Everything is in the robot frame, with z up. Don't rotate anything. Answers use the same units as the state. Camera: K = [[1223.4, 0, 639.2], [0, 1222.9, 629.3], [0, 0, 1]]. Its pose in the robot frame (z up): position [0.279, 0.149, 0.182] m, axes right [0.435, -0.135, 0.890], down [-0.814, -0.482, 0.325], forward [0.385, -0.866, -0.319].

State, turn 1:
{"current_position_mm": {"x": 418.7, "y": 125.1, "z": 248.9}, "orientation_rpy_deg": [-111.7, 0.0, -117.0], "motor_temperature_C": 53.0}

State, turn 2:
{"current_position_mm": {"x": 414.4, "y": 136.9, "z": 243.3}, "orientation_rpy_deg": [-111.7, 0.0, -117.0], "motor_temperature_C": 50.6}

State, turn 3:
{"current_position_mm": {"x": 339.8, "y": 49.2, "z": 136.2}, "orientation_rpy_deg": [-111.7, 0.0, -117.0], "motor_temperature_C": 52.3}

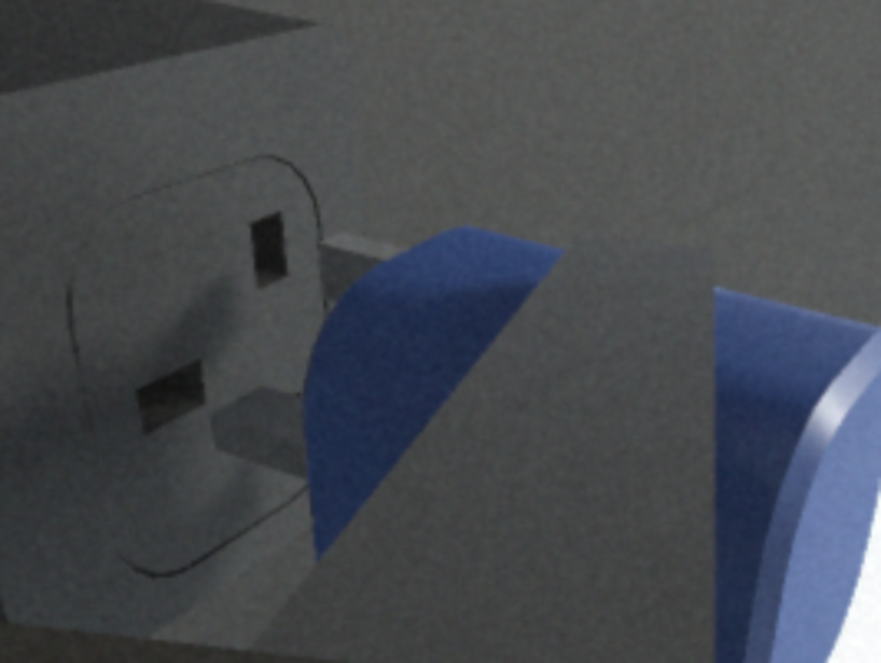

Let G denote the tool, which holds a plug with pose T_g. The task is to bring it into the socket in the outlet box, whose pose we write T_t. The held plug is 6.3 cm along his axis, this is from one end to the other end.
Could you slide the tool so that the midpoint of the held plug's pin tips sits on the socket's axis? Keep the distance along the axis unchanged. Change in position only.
{"x": -0.3, "y": 0.0, "z": 0.0}

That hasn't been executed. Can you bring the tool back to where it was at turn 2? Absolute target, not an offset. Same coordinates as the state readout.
{"x": 414.4, "y": 136.9, "z": 243.3}
